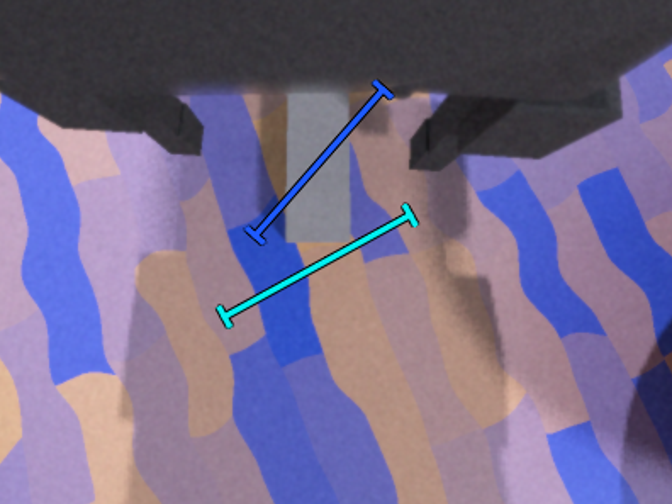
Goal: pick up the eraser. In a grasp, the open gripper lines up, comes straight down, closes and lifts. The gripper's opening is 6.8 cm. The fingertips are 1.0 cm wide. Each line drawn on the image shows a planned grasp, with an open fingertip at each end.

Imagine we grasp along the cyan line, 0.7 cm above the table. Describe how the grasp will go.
It slips out as the fingers close.
